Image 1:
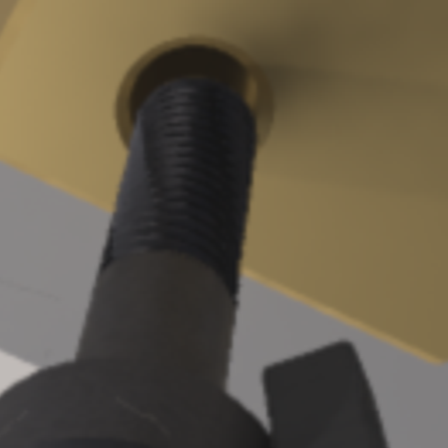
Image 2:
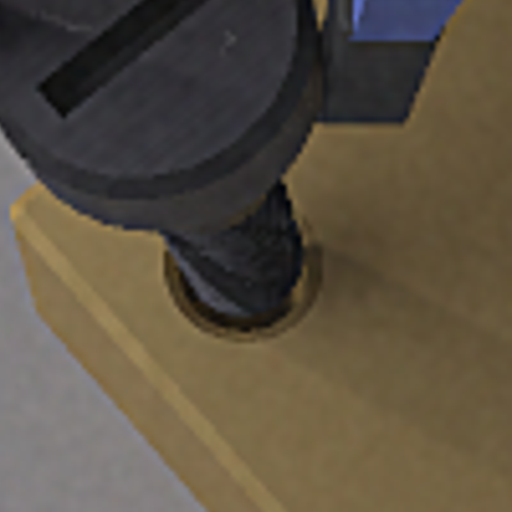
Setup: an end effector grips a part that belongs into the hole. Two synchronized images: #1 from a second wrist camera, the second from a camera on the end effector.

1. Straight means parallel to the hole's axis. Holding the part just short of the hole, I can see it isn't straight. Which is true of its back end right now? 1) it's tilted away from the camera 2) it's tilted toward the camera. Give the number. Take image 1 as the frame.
1
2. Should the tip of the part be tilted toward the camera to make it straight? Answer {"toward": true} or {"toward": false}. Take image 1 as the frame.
{"toward": false}
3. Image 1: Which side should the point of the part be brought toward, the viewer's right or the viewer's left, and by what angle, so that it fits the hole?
The viewer's left, 9°
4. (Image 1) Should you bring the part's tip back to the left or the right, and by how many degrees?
The left, 9°
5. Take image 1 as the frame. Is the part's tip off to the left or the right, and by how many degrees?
The right, 9°
